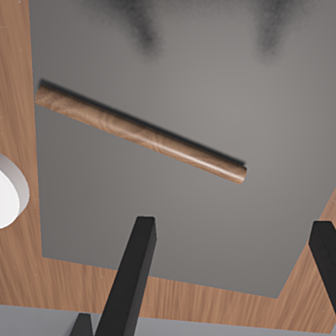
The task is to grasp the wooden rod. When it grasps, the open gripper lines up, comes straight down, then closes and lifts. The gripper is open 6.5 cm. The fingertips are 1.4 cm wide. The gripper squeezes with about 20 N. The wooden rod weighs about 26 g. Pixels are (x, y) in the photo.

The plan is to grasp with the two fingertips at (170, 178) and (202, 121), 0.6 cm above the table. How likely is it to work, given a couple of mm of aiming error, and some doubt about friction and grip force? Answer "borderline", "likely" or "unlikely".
likely
